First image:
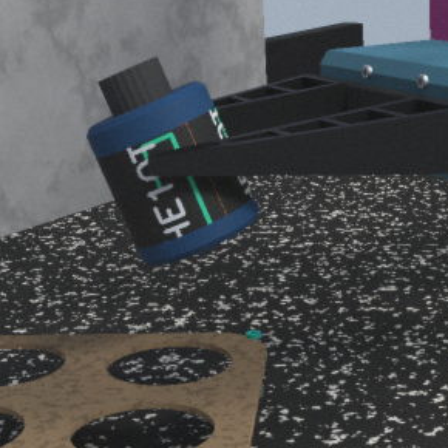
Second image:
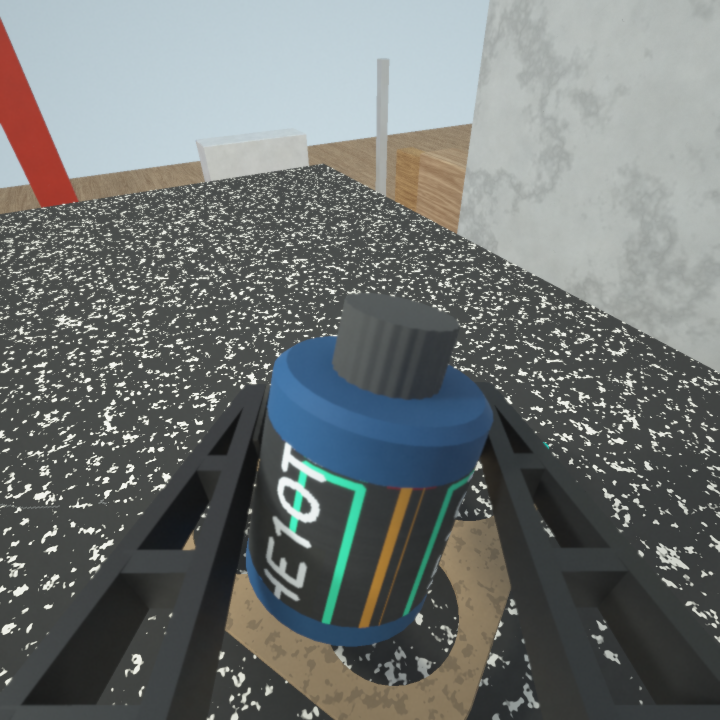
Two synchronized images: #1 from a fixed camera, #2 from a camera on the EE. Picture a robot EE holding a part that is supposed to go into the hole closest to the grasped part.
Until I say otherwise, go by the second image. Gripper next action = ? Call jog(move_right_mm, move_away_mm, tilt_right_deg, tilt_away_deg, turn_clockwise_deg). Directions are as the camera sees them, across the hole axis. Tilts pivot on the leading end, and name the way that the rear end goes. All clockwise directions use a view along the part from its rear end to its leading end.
jog(13.5, 8.4, -12, -17, 0)
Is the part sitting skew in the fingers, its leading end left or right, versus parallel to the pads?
left
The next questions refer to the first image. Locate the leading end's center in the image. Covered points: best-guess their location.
(203, 240)
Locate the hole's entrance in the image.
(169, 362)
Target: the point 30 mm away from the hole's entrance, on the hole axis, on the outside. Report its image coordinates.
(164, 274)
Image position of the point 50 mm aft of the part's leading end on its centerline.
(139, 95)
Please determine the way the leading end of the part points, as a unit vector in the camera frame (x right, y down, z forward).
[0.40, 0.91, 0.10]
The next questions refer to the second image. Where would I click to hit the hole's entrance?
(389, 602)
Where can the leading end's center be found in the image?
(337, 561)
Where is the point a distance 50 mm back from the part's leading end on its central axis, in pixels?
(390, 358)
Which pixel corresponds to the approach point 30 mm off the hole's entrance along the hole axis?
(393, 553)
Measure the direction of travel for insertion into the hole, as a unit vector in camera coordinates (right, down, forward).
[0.01, 0.77, 0.64]
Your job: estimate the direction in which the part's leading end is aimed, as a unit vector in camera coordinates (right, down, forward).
[-0.21, 0.91, 0.37]
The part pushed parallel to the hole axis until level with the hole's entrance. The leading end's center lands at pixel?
(344, 632)
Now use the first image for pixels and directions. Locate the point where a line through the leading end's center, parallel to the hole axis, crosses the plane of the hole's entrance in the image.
(209, 369)
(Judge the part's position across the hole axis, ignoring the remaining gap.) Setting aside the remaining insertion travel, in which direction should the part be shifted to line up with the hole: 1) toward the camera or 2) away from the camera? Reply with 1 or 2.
2
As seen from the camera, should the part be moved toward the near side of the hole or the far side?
far
